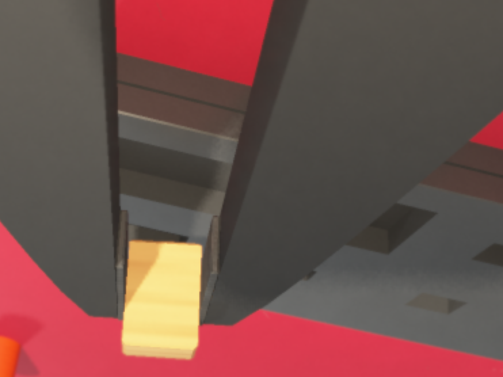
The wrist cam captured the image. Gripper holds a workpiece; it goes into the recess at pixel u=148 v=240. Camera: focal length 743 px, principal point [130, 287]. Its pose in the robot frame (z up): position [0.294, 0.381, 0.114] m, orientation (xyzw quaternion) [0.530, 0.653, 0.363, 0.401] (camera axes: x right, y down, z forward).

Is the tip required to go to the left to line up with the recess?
Yes
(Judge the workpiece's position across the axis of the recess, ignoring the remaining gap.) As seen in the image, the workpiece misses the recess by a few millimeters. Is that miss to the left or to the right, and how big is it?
To the right, 4.6 mm
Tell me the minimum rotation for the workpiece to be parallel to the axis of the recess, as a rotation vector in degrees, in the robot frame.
[4, -4, 0]
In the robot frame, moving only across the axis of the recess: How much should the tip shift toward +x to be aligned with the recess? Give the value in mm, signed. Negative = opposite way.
28.9
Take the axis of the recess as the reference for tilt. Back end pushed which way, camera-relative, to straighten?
Toward the camera.
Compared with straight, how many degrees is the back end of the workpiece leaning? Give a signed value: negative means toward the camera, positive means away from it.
+4°
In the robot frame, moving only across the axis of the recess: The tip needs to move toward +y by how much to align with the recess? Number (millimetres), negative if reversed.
-2.2
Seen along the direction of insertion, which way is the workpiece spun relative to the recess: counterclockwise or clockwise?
It's spun counterclockwise.
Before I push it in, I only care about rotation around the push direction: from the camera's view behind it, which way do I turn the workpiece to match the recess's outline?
Clockwise
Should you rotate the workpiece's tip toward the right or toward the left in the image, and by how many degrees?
Toward the right, 4°
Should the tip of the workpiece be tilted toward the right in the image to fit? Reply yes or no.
yes
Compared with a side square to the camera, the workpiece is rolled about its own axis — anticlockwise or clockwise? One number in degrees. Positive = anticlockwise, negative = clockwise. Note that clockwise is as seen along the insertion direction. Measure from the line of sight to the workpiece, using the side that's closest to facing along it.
-1
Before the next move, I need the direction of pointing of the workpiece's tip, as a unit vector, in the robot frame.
[-0.07, -0.08, -0.99]
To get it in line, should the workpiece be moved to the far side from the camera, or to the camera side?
To the far side from the camera, 28.6 mm.
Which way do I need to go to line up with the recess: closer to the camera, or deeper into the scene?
Deeper into the scene.
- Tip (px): [164, 248]
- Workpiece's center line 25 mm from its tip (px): [158, 351]
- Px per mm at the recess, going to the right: 3.6
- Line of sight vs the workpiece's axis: 66°
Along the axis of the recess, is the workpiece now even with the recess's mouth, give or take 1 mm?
No
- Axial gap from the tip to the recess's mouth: 17.1 mm
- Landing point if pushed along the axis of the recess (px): [173, 187]
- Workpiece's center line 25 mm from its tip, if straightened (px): [151, 348]
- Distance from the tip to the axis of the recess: 28.9 mm
